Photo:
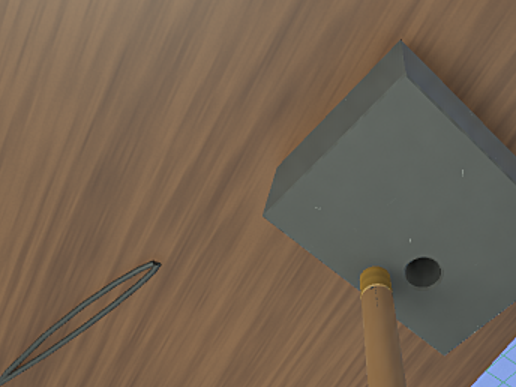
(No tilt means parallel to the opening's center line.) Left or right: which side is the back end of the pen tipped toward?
Right
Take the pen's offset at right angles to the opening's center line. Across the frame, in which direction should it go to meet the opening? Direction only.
right
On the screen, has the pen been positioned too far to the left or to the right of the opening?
It has been positioned too far to the left.
